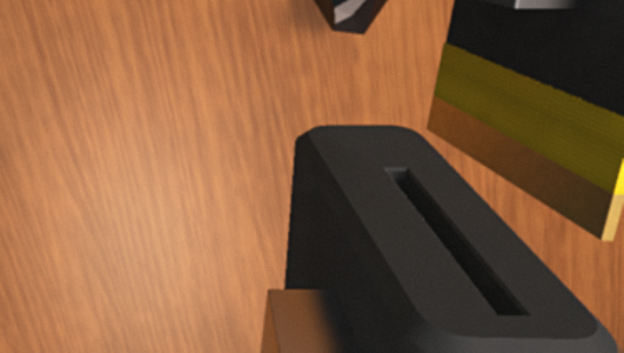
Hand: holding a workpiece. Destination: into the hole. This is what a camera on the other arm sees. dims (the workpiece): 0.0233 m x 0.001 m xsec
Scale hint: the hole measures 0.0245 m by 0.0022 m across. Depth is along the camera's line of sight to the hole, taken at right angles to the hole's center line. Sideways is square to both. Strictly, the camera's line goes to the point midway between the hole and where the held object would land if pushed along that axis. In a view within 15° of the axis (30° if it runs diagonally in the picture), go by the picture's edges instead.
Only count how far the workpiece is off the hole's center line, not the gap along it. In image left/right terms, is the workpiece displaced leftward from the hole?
No
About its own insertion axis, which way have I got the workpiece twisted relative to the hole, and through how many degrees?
Counterclockwise, through 8 degrees.
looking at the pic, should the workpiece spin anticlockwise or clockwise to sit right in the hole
clockwise
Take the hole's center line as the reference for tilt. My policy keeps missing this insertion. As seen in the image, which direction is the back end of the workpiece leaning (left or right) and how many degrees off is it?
Right, 3 degrees
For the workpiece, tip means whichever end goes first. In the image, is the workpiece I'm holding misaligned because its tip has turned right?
No
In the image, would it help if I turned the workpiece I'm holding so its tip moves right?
Yes
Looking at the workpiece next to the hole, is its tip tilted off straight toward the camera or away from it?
Its tip is tilted off toward the camera.
